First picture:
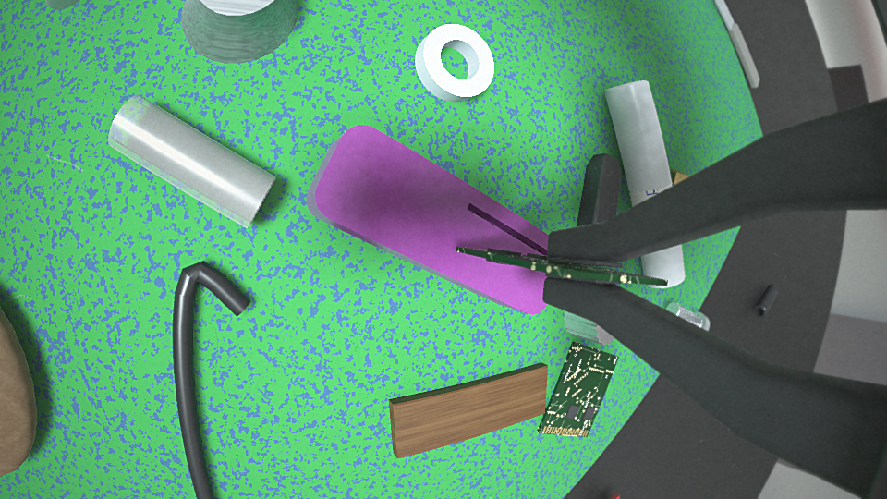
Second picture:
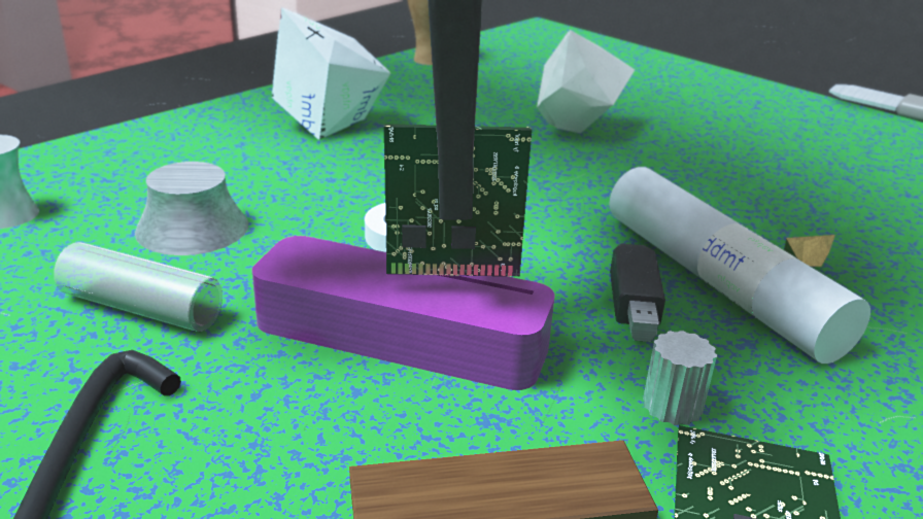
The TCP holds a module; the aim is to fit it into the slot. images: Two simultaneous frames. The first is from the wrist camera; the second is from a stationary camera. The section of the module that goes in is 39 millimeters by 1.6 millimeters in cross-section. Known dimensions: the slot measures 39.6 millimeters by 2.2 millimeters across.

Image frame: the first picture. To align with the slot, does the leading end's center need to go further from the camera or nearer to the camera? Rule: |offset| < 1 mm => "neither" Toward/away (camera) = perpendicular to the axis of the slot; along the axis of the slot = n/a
further
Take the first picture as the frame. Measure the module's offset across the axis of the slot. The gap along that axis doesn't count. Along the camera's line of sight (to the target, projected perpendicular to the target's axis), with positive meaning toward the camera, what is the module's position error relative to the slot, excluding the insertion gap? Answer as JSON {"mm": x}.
{"mm": 5.6}
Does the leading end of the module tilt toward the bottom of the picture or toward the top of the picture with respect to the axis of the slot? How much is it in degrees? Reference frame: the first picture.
2° up
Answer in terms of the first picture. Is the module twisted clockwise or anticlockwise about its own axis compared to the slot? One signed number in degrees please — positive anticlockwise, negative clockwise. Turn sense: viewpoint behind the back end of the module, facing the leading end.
18
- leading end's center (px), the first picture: (509, 255)
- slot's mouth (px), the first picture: (513, 233)
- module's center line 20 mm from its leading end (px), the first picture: (550, 263)
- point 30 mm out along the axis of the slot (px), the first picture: (576, 236)
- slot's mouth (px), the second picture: (469, 279)
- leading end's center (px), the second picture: (453, 274)
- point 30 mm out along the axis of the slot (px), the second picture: (475, 191)
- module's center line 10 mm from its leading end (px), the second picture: (454, 245)
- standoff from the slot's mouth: 6.5 mm
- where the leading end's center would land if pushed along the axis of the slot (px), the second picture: (452, 292)
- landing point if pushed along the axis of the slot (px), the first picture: (497, 253)
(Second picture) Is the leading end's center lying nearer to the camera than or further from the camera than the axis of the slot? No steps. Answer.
nearer
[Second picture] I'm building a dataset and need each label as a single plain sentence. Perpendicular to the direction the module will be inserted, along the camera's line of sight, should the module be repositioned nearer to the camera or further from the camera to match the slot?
It should be repositioned further from the camera.
